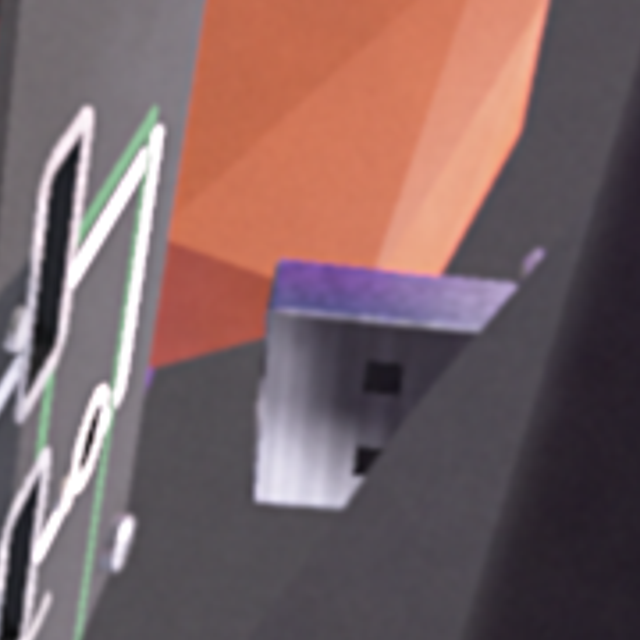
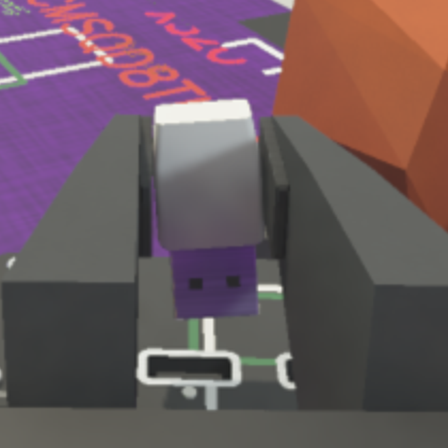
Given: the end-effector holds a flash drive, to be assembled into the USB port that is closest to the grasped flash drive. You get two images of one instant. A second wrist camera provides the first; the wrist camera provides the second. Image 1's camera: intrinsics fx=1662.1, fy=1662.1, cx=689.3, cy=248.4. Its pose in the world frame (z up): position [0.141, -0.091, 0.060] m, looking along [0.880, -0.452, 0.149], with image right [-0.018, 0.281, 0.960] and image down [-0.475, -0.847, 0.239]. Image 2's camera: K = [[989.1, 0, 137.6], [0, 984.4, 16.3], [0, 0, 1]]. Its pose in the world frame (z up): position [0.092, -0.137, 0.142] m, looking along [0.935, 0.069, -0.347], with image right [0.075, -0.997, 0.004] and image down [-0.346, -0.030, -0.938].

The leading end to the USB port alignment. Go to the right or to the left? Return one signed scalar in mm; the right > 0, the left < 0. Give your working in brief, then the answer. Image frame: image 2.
Leading end at (216,310), USB port at (189,367)
Gap along the axis ≈ 10.6 mm
Pushed straight in, it lands at (213,370)
Its miss has a component of 24.6 px to the right
Scale that way ≈ 6.81 px/mm
Offset = 24.6 / 6.81 = 3.6 mm
=> -3.6

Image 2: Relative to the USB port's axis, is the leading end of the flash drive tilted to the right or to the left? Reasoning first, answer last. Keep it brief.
Leading end at (216,310)
30 mm back along its center line: (202,114)
If it were straight, that would be at (223,122)
The difference has a component of 20.7 px to the left
At about 7.46 px/mm, that's 20.7 / 7.46 = 2.8 mm
Its back end leans asin(2.8 / 30) = 5° that way, so its leading end points to the right
=> Right

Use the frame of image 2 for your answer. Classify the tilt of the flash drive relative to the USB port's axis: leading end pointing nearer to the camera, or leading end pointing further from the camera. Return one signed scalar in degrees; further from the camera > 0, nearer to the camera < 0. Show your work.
Leading end at (216,310)
30 mm back along its center line: (202,114)
If it were straight, that would be at (223,122)
The difference has a component of 9.4 px further from the camera
At about 3.28 px/mm, that's 9.4 / 3.28 = 2.9 mm
Its back end leans asin(2.9 / 30) = 6° that way, so its leading end points nearer to the camera
=> -6

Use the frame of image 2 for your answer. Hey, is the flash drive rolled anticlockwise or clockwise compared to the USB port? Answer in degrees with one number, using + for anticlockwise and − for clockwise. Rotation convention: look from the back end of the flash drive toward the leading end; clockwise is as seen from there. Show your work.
Across its leading end, its midline runs from (174,313) to (257,307)
Matched to the USB port, that would run from (174,312) to (258,308)
So it's rolled about 2° anticlockwise
=> 2
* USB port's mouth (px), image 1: (53,266)
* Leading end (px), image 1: (263,381)
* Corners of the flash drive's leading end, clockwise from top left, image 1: (276,254), (260,445), (250,503), (265,308)
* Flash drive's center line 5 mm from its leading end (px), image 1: (366,391)
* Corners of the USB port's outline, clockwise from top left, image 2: (146,354), (231,357), (233,381), (145,378)
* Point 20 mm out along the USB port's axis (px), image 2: (192,252)
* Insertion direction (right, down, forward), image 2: [0.00, 0.94, 0.35]
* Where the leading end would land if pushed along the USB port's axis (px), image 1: (43,331)

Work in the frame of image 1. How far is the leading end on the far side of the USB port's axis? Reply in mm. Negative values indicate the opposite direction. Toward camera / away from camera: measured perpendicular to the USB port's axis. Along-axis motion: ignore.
1.9

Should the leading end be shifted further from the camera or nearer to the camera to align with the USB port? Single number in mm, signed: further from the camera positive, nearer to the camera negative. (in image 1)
-1.9

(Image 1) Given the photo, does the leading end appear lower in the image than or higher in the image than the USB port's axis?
Lower

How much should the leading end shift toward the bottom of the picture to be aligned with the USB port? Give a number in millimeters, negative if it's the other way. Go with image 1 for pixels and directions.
-3.1
